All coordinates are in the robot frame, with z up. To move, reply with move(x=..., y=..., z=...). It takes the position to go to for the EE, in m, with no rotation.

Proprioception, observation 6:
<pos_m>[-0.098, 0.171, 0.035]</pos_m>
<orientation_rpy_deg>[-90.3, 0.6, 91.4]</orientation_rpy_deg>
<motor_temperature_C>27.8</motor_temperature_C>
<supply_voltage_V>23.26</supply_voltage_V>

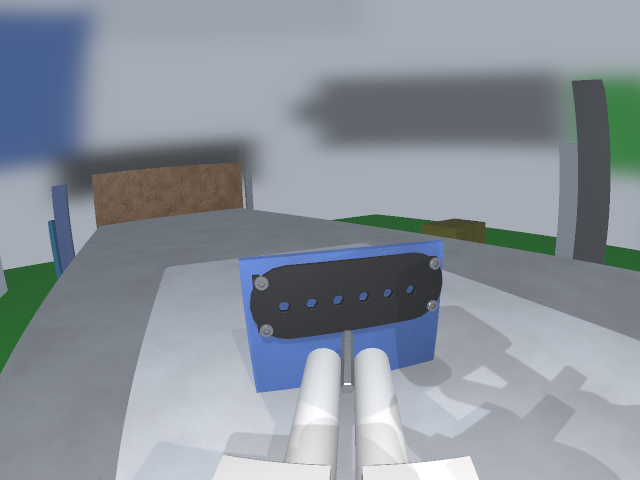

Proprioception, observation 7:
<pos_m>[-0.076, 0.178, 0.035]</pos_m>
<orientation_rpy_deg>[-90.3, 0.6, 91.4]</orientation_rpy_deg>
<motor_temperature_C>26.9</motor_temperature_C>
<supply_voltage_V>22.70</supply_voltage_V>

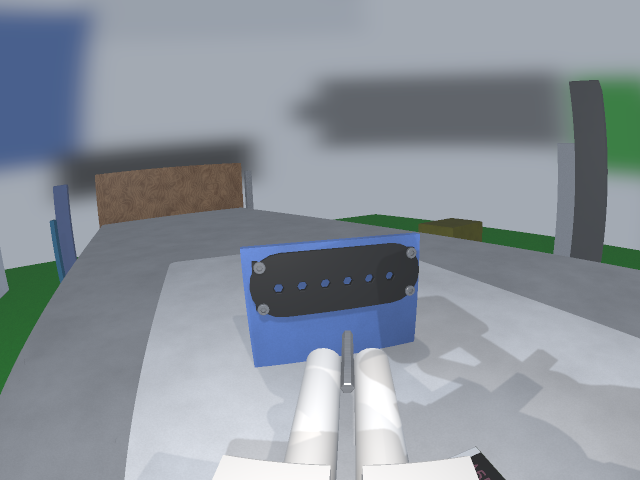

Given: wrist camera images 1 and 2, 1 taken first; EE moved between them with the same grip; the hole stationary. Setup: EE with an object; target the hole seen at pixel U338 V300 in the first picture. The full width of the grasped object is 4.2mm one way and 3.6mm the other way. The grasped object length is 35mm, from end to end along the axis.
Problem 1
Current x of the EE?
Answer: -0.076
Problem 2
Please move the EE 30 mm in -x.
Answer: move(x=-0.106, y=0.178, z=0.035)
